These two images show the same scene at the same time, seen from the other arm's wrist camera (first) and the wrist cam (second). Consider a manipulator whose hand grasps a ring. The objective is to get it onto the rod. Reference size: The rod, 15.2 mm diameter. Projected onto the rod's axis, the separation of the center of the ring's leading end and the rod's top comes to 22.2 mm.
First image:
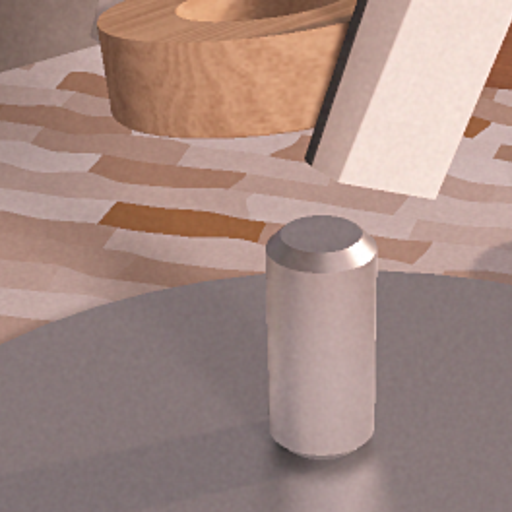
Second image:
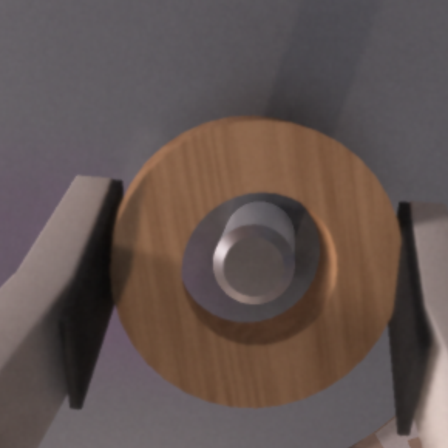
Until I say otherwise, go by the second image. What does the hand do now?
Swing the ring's back end 11° left, pivoting on its leading end. Shift the ring 7 mm down in the image. Then push it straight on.
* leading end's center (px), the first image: (275, 91)
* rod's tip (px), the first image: (321, 233)
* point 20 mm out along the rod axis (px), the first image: (320, 94)
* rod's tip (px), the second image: (253, 267)
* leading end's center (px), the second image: (249, 253)
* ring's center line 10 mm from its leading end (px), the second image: (258, 268)
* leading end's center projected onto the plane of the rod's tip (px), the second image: (255, 228)
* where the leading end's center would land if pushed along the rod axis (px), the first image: (278, 248)
